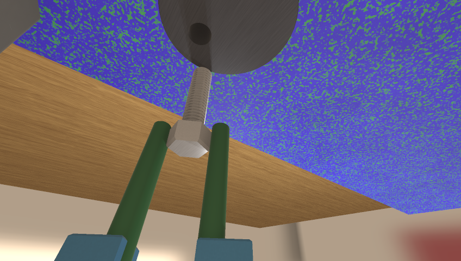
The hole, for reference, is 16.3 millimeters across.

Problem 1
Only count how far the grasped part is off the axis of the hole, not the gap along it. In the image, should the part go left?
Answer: Yes

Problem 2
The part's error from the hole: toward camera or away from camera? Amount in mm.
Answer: Away from camera, 34 mm.
